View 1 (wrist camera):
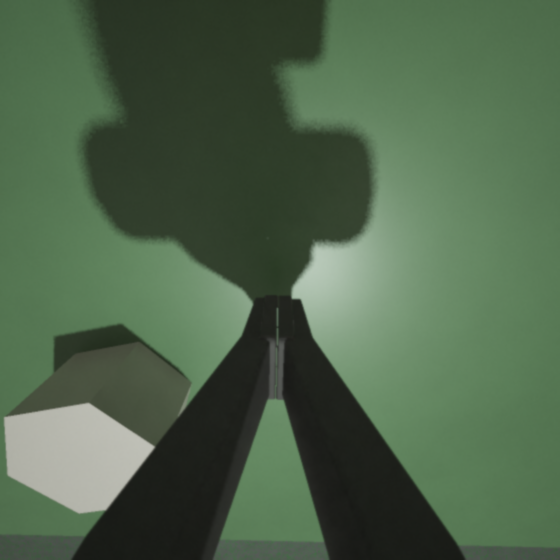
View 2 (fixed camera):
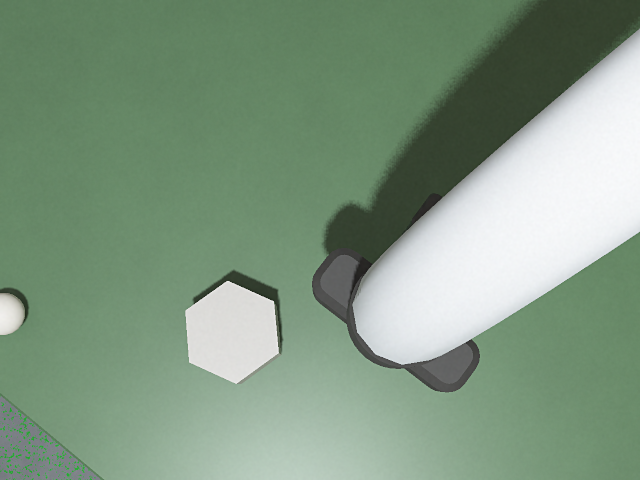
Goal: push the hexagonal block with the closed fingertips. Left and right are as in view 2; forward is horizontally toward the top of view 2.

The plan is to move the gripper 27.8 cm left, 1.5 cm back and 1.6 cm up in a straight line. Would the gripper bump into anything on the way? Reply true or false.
true
